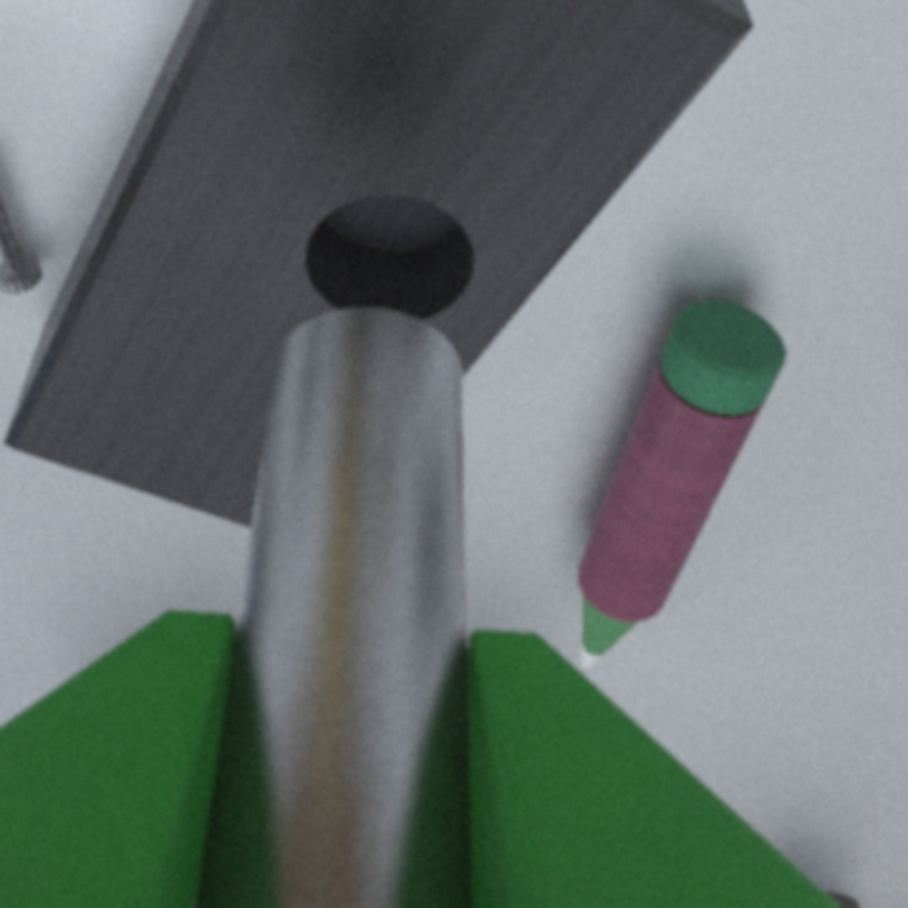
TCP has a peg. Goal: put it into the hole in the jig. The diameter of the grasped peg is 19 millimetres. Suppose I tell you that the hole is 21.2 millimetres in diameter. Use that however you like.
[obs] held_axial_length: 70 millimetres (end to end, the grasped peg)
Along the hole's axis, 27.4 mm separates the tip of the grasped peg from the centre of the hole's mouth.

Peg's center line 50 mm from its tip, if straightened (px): [344, 864]

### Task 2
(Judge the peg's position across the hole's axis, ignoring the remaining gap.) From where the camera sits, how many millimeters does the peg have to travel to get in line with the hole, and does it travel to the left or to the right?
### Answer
1.8 mm, to the right

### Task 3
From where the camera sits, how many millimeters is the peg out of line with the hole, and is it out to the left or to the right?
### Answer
1.8 mm, to the left

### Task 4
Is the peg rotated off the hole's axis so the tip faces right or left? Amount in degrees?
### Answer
Right, 1 degree

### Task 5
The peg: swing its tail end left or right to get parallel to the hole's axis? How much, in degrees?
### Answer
Right, 1 degree
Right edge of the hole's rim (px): [474, 266]
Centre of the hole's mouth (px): [389, 262]
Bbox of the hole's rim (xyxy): [304, 195, 474, 324]

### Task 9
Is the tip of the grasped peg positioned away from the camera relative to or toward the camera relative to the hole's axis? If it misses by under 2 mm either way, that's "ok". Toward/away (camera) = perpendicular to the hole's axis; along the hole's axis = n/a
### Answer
Toward

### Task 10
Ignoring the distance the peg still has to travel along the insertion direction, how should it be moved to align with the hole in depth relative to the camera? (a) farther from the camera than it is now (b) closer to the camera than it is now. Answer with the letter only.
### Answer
a
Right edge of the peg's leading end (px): [443, 367]
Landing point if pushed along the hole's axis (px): [377, 200]
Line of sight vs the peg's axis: 45 degrees
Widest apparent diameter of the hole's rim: 170 px
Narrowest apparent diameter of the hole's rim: 129 px
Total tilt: 1 degree
